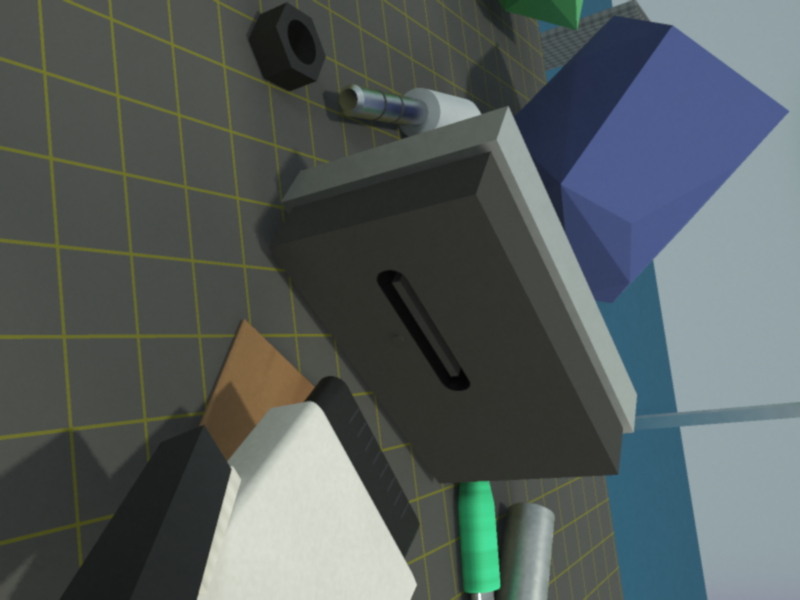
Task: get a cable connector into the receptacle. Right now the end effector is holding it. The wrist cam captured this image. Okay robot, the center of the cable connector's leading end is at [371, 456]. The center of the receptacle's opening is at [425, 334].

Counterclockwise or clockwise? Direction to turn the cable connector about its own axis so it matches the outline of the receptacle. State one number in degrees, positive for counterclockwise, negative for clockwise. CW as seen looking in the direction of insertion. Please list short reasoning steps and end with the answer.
Across its leading end, its midline runs from [328, 376] to [410, 529]
Matched to the receptacle, that would run from [331, 375] to [408, 529]
So it's rolled about 2° counterclockwise
Answer: -2

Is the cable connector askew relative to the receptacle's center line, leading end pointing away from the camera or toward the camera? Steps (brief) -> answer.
If it were straight, the cable connector would be seen about 59° from end-on
It's seen about 48° from end-on
Its rear end leans 59 - 48 = 11° toward the camera, so its leading end points away from the camera
Answer: Away

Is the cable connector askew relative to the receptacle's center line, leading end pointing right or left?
Right

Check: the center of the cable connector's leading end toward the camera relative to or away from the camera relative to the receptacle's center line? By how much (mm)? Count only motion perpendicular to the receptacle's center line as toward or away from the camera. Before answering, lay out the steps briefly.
Leading end at [371, 456], receptacle at [425, 334]
Gap along the axis ≈ 28.3 mm
Pushed straight in, it lands at [418, 325]
Its miss has a component of 6.0 px toward the camera
Scale that way ≈ 3.72 px/mm
Offset = 6.0 / 3.72 = 1.6 mm
Answer: 1.6 mm toward

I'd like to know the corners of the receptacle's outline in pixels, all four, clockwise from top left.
[371, 274], [400, 267], [474, 388], [447, 392]

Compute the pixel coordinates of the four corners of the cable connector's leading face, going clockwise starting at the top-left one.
[314, 379], [342, 373], [424, 528], [397, 530]

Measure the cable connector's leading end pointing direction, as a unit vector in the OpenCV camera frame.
[0.36, -0.49, 0.79]

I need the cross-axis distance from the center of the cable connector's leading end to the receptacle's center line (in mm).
2.3
